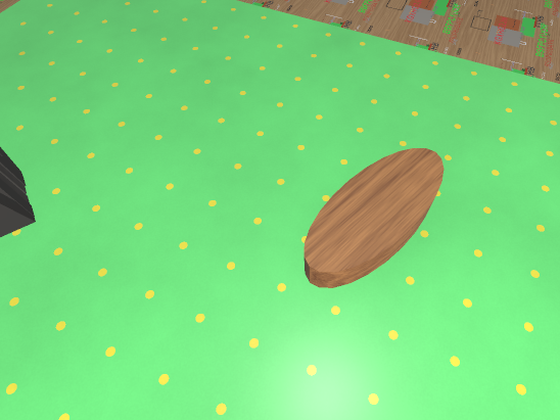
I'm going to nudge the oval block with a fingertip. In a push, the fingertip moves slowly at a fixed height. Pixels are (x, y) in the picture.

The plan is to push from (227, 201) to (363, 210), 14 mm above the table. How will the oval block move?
It slides, and turns counterclockwise by about 15° (seen from above).
